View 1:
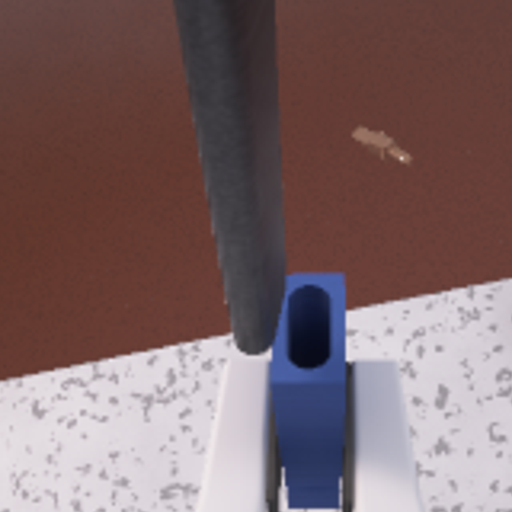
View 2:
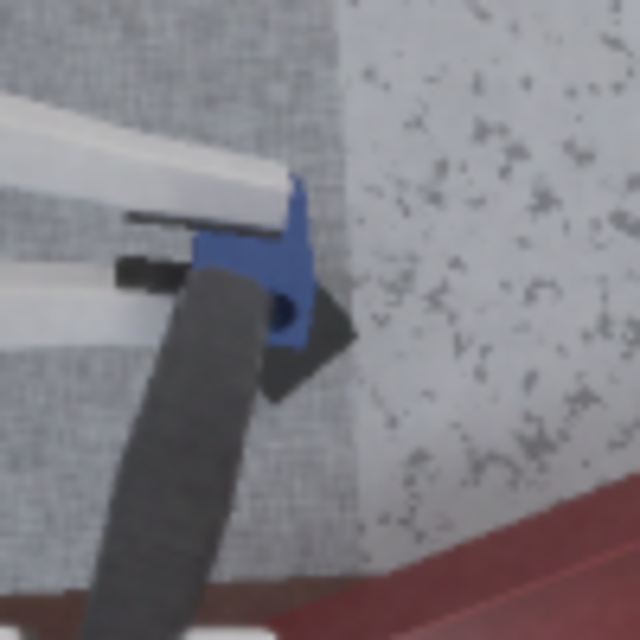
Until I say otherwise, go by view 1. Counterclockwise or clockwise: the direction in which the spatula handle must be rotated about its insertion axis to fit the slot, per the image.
counterclockwise
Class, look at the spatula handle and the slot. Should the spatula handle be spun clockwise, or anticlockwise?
anticlockwise
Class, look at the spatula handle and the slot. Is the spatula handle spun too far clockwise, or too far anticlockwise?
clockwise
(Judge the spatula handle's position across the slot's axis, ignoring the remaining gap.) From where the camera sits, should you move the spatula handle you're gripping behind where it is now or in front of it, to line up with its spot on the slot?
Behind
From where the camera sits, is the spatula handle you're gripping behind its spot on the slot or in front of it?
In front
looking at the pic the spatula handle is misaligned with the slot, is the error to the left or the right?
to the left
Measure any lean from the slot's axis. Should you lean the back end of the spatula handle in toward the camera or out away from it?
away
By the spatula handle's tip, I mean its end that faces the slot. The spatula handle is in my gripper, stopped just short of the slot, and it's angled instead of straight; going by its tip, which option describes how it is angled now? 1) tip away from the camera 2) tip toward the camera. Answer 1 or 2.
1
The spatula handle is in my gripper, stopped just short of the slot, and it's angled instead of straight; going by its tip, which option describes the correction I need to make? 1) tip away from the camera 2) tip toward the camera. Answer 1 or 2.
2
